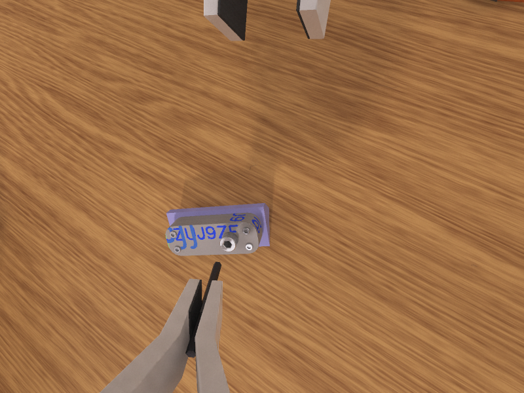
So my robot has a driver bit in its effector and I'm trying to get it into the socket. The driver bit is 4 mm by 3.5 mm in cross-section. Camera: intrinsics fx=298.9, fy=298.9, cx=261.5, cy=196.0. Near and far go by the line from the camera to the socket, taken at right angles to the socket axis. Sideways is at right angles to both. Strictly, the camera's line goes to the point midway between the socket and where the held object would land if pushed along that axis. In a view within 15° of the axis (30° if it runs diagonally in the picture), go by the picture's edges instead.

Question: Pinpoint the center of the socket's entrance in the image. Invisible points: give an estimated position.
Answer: [227, 244]

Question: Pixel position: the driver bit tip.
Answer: [217, 264]

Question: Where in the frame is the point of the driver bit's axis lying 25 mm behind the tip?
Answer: [207, 298]

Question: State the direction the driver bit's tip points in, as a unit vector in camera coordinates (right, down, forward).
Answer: [0.03, -0.36, 0.93]

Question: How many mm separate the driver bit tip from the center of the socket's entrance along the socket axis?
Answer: 9.9 mm

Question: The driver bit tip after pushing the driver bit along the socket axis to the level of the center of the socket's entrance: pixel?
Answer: [223, 253]

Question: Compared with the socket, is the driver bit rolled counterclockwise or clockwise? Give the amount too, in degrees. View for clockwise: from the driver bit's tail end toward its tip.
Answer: Unclear from this view: probably between 28° clockwise and 9° counterclockwise. A closer look or another angle would help.

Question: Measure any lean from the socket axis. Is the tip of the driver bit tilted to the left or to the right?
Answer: The tip is tilted to the left.

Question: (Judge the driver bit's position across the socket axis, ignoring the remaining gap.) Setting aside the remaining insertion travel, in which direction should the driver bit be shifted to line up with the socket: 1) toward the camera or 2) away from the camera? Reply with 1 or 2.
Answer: 1

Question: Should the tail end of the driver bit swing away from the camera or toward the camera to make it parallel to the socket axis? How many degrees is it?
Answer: 5° away

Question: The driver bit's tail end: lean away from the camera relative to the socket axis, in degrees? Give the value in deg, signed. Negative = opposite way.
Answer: -5
